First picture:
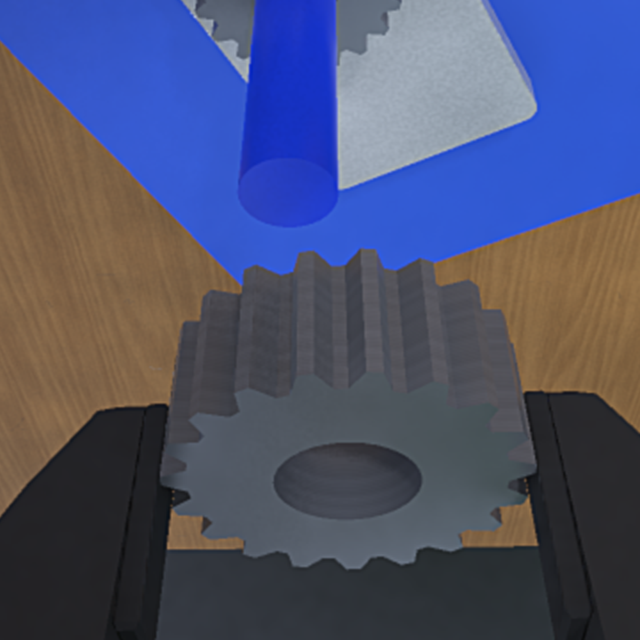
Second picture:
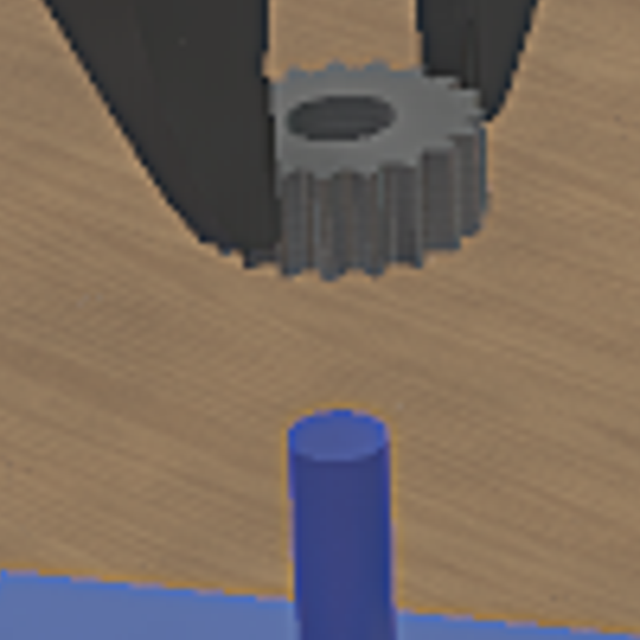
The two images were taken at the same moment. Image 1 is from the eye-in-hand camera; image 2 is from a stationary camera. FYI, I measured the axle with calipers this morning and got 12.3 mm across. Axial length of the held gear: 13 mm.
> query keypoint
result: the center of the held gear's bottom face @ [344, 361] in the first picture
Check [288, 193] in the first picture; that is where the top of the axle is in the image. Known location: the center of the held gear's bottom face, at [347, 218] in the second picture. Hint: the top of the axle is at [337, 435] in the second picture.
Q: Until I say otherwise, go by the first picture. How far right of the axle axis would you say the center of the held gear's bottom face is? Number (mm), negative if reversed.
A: 6
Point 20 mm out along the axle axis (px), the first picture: [282, 330]

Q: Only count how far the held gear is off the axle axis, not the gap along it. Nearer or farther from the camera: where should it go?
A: farther

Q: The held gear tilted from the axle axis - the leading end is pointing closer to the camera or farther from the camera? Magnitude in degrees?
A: Farther, 2°

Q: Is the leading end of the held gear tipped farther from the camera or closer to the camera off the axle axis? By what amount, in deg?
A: Farther, 2°
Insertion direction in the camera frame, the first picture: [0.00, -0.68, 0.73]
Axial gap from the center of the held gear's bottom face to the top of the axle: 26 mm
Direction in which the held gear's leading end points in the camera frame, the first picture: [-0.01, -0.65, 0.76]
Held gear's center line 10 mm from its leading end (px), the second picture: [342, 141]
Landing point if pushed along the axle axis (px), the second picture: [355, 407]

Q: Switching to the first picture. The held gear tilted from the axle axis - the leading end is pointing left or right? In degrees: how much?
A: 0°
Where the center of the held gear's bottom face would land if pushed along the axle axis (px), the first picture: [341, 176]
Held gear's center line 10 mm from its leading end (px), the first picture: [346, 452]
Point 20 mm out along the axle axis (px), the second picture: [330, 289]
